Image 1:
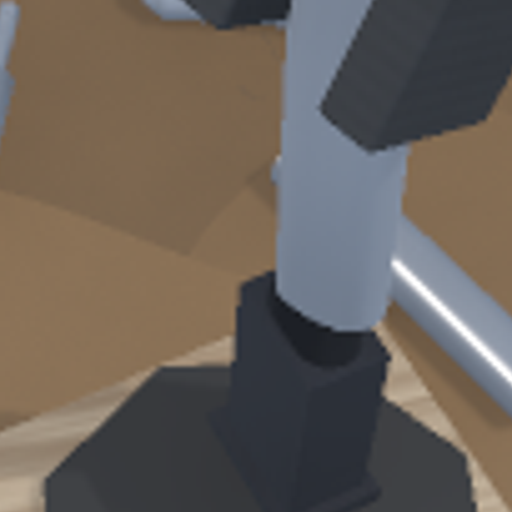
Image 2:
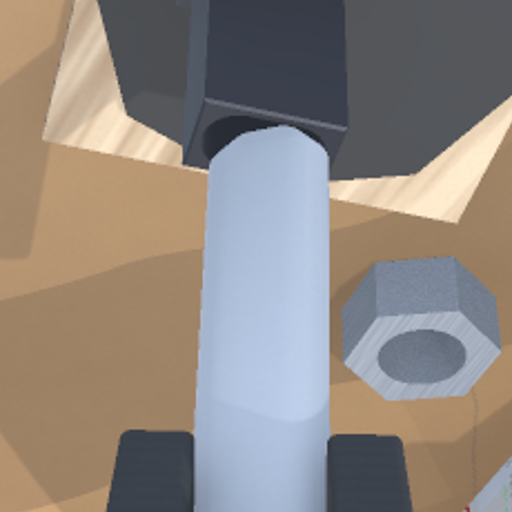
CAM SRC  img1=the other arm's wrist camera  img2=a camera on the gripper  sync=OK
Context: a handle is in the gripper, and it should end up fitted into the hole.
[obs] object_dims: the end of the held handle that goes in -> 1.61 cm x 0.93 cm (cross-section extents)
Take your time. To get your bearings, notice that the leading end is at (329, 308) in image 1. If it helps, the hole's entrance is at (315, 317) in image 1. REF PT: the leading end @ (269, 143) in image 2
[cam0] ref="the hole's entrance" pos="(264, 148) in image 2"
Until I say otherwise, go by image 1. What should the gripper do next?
Tilt the handle's rear end 2° right, pivoting on its leading end. Turn it 33° clockwise, as seen from its rear end. Move the handle 1.8 mm left and 1.2 mm toward the camera. Then push it straight in.
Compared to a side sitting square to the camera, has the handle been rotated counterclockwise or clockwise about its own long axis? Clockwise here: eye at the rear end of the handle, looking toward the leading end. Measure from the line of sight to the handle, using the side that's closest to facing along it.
Clockwise
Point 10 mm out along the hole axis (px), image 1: (321, 275)
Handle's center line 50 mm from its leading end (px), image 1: (350, 74)
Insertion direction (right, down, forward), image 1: [-0.04, 0.52, 0.85]
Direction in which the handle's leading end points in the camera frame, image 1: [0.00, 0.50, 0.87]
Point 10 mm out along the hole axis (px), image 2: (263, 202)
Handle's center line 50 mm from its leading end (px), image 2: (260, 462)
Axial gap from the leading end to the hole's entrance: 1.1 mm
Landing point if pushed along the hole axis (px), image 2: (269, 137)
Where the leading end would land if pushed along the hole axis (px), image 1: (329, 312)
